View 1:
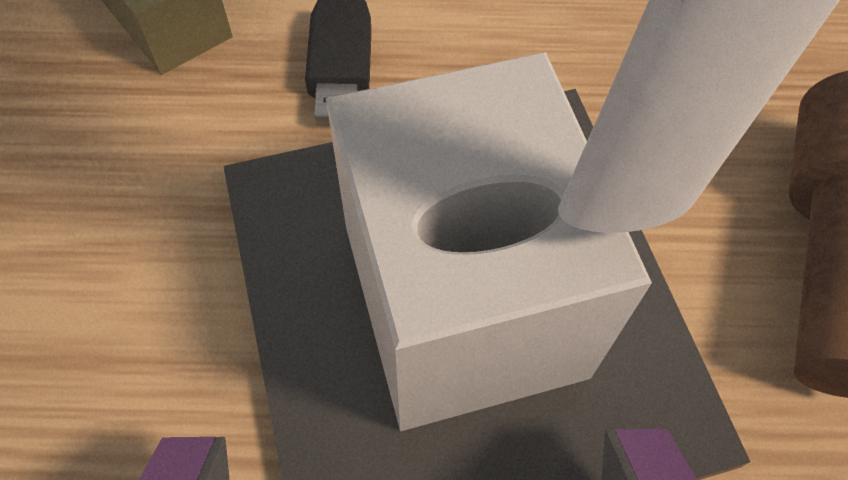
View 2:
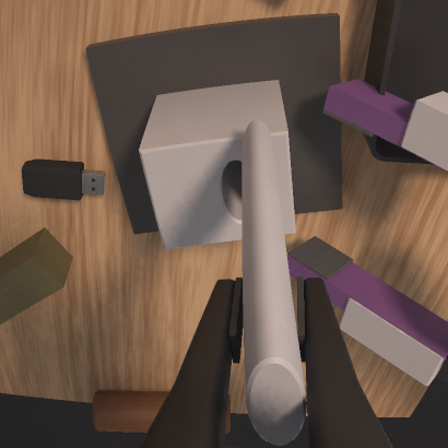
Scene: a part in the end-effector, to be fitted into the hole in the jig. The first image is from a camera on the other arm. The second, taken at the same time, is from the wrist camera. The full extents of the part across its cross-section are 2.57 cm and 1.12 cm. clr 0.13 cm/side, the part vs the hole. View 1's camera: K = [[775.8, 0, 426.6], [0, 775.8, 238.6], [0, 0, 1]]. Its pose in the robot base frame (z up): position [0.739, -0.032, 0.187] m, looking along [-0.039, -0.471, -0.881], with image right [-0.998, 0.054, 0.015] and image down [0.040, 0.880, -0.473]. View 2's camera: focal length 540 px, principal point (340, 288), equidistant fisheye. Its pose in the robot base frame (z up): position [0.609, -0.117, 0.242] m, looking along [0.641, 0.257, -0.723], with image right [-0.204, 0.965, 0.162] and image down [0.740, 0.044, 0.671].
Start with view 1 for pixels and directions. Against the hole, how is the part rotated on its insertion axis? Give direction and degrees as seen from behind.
Clockwise 3°
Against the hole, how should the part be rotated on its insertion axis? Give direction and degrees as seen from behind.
Anticlockwise 3°
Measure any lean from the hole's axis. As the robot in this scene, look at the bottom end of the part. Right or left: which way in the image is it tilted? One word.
left
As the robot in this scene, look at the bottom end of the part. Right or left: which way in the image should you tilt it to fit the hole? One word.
right
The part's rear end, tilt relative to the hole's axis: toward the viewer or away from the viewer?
away
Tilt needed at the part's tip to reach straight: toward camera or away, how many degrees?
Away, 3°
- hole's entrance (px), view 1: (490, 213)
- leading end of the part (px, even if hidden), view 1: (626, 205)
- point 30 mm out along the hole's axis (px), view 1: (507, 115)
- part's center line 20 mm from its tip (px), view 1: (666, 135)
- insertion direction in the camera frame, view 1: [-0.02, 0.47, 0.88]
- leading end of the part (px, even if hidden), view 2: (258, 152)
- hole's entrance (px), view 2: (239, 192)
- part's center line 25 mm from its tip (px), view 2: (259, 183)
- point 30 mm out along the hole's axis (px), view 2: (240, 238)
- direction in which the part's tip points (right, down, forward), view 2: [-0.15, -0.61, 0.77]
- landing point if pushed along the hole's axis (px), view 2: (257, 141)
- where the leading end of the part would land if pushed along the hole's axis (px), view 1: (615, 229)
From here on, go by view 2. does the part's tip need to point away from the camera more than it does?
no
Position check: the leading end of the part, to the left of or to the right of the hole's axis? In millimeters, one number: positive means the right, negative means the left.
7.7
